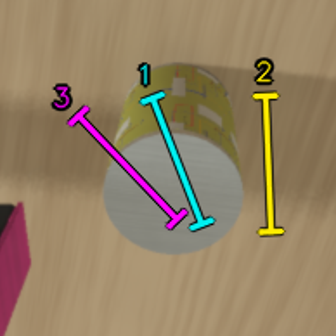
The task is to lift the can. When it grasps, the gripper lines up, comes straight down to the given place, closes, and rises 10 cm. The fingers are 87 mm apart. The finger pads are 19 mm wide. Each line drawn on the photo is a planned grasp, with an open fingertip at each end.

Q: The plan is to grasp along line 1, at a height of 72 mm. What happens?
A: It's held firmly, and lifts cleanly.
